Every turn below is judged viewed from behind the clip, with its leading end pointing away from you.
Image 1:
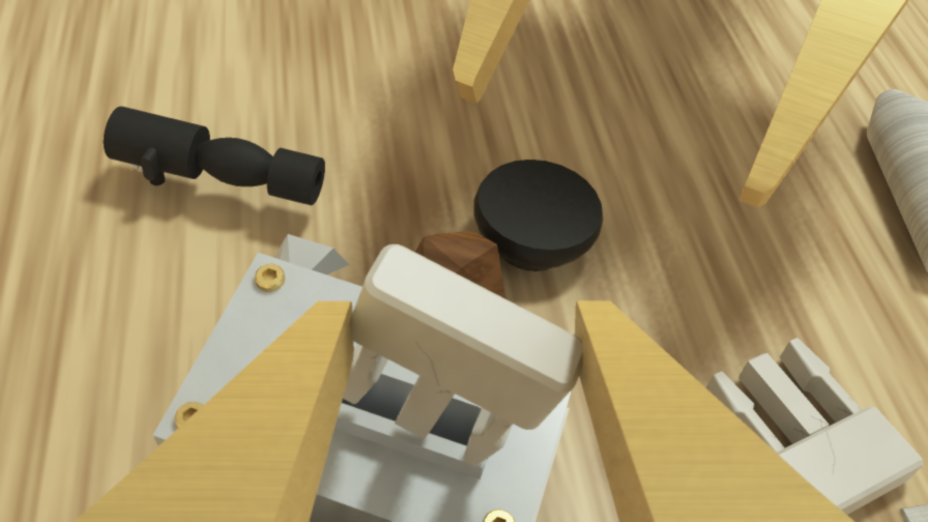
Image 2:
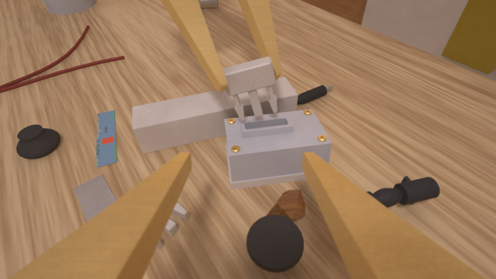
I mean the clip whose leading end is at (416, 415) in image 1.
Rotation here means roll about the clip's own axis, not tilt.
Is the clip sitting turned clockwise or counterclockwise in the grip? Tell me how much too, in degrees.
clockwise, 23 degrees
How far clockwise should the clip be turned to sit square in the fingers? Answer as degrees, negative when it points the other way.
-23
